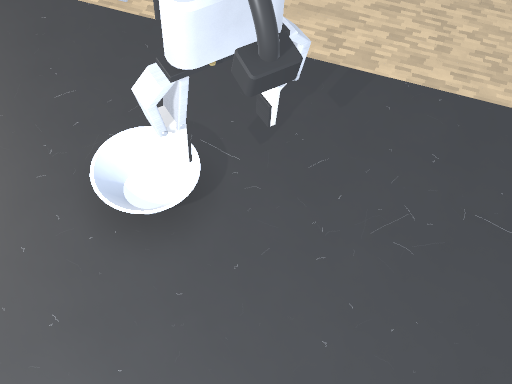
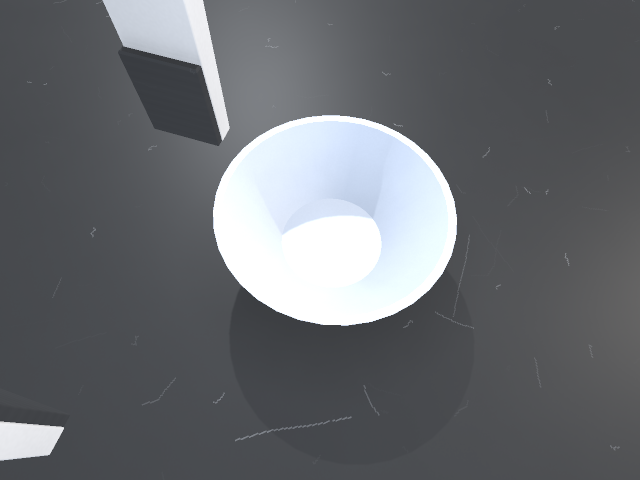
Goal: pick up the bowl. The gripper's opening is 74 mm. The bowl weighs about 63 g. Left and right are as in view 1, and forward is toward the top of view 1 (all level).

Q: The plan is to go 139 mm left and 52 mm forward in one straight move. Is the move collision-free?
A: Yes.
